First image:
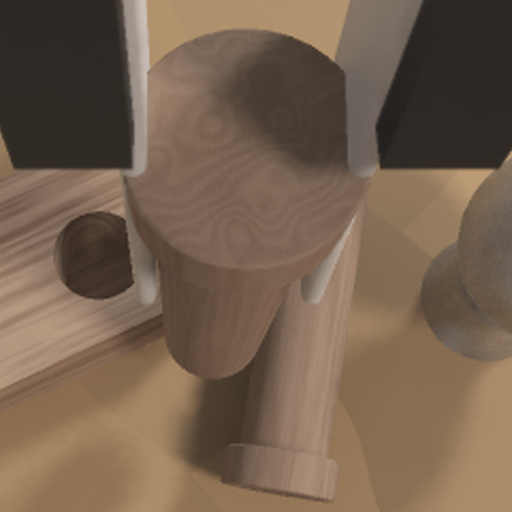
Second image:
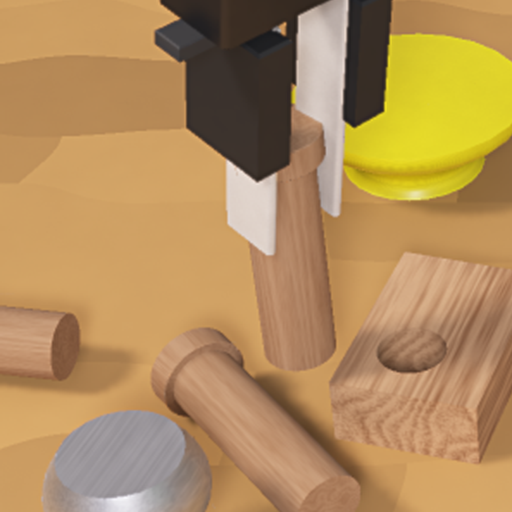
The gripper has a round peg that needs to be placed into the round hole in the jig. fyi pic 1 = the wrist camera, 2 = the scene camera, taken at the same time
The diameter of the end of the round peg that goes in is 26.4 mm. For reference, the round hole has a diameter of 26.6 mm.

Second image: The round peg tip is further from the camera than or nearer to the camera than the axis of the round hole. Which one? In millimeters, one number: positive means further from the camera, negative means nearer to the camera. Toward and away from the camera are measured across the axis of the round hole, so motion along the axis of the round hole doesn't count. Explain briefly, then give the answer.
The second image: bottom at [300, 347], round hole at [411, 350]
The first image: bottom at [212, 331], round hole at [98, 255]
Let g be the gap along the axis, d the offset away from the second image's camera, and s the offset to the right in the second image
s ≈ -40.9 mm
In the second image it looks 4.6 mm out along the axis: 0.76 g + 0.65 d + 0.03 s = 4.6
In the first image it looks 23.0 mm across the axis (right is positive): -0.85 d - 0.53 s = 23.0
Solving: g = 9.0 mm, d = -1.6 mm
=> -1.6

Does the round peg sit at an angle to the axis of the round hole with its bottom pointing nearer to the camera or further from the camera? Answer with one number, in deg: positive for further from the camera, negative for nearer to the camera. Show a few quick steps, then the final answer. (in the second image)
Bottom at [300, 347]
50 mm back along its center line: [286, 240]
If it were straight, that would be at [286, 240]
The difference has a component of 0.0 px nearer to the camera
At about 1.67 px/mm, that's 0.0 / 1.67 = 0.0 mm
Its rear end leans asin(0.0 / 50) = 0° that way
=> 0
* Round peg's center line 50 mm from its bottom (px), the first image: [224, 269]
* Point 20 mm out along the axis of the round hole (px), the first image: [89, 227]
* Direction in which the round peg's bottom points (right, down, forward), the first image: [0.00, 0.13, 0.99]
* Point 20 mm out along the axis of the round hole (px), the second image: [408, 309]
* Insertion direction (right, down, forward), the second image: [-0.03, 0.81, 0.59]
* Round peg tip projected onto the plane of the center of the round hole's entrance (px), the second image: [302, 365]
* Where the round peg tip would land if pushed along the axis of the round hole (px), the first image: [211, 338]

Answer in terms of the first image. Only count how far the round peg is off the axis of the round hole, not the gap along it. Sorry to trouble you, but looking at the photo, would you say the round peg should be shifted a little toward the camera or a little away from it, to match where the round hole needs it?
away

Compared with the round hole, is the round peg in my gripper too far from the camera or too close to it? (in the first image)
It's too close to the camera.
